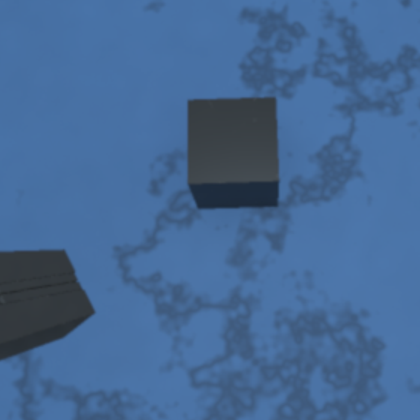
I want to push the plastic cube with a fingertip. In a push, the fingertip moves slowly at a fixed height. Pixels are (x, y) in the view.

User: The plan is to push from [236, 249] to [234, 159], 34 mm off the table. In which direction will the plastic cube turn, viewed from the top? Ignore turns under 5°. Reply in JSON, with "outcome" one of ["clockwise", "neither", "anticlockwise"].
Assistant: {"outcome": "neither"}

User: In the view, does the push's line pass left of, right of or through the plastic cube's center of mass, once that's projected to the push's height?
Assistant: Through it

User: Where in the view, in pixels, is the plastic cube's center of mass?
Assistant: [235, 155]

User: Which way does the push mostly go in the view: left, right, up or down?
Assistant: up
